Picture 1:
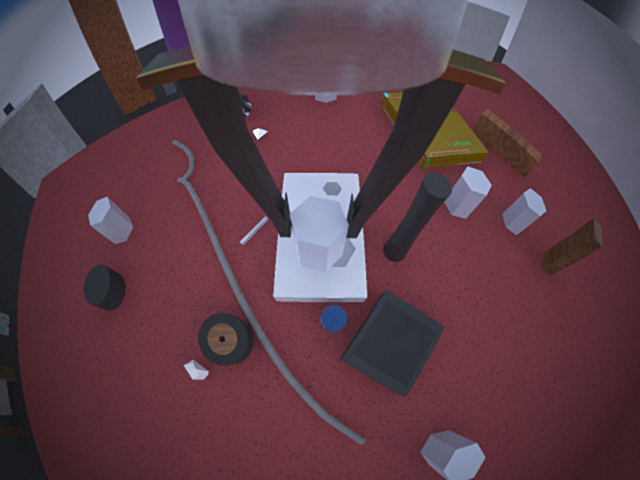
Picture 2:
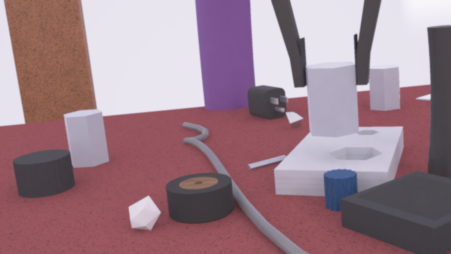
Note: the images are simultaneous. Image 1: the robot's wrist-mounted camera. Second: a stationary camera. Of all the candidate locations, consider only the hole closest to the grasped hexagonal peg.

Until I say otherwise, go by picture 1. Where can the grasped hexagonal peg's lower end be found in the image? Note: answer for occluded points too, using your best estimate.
(318, 250)
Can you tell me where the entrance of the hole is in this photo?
(333, 248)
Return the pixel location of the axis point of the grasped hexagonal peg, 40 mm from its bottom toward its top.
(318, 225)
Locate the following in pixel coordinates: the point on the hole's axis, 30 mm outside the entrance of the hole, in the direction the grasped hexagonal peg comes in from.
(335, 232)
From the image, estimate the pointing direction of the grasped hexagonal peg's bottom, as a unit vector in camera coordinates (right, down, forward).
[-0.02, 0.43, 0.90]
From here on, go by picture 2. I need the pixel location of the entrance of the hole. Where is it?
(355, 153)
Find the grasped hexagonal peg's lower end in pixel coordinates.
(333, 131)
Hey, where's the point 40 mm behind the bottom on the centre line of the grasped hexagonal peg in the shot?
(330, 75)
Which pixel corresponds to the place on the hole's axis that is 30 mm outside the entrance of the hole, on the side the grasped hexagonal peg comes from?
(353, 112)
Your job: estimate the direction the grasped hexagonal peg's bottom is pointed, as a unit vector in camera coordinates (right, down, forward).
[0.10, 0.97, 0.21]
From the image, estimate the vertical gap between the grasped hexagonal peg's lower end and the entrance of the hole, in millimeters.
19 mm
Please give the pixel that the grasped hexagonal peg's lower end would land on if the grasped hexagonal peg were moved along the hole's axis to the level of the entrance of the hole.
(335, 156)
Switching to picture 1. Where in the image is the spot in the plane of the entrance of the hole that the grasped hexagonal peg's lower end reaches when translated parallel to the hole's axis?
(318, 259)
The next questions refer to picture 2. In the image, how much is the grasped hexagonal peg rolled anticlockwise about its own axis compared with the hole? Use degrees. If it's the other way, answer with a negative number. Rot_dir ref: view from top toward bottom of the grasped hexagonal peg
-12
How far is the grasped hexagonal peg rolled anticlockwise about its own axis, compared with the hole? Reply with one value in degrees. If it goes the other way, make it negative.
-12
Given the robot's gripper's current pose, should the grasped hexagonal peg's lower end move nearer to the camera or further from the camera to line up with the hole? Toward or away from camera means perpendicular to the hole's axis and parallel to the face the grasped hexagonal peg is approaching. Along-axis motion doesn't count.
Further
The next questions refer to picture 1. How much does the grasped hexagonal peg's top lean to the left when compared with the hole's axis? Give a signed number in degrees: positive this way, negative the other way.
0
